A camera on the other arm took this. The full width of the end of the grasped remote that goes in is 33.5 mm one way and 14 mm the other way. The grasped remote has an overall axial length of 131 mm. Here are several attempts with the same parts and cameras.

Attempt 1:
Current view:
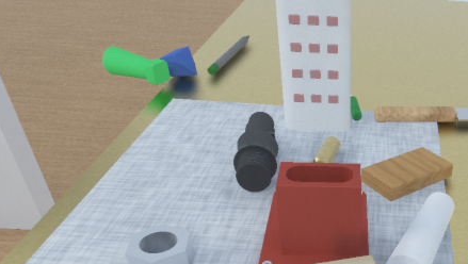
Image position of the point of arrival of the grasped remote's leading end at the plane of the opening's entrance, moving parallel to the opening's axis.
(319, 173)

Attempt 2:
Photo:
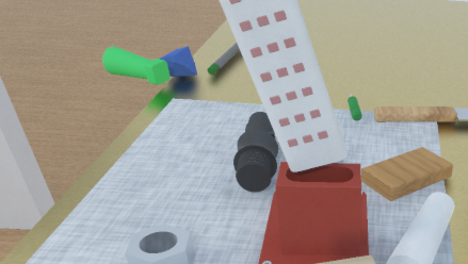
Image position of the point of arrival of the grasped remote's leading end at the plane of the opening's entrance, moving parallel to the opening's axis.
(319, 169)

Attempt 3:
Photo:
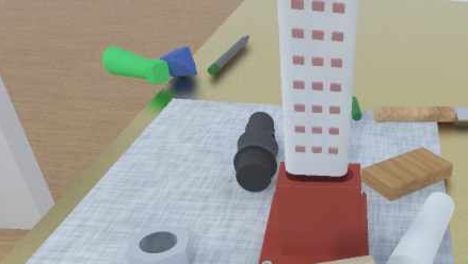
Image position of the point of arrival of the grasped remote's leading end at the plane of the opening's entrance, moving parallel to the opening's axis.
(317, 176)

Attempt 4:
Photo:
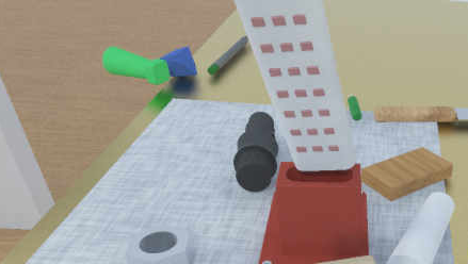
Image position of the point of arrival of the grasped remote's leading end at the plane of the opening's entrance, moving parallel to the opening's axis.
(325, 174)

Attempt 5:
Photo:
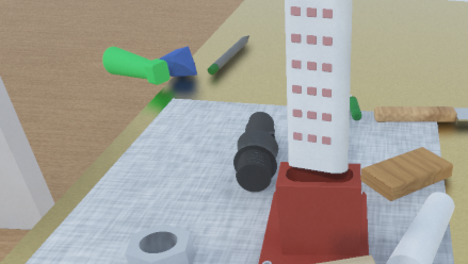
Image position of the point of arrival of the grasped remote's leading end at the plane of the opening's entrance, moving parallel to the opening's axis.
(318, 173)

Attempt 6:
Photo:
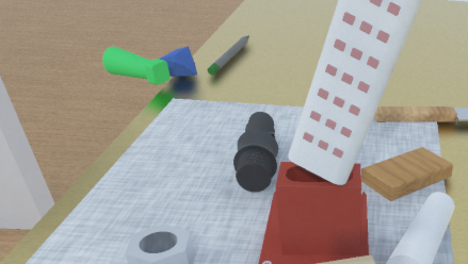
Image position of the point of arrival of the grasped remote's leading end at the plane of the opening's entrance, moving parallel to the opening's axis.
(318, 183)

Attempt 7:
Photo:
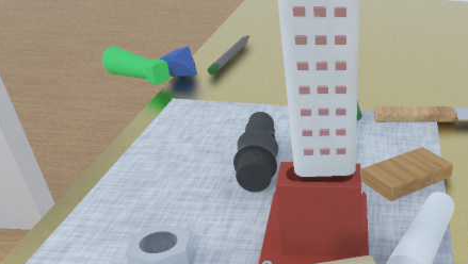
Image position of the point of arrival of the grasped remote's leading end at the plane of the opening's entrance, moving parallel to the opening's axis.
(325, 174)

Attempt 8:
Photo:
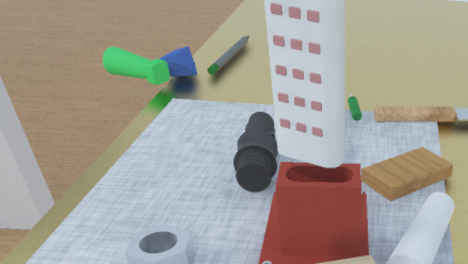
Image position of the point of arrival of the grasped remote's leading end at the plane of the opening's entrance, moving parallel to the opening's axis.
(313, 202)
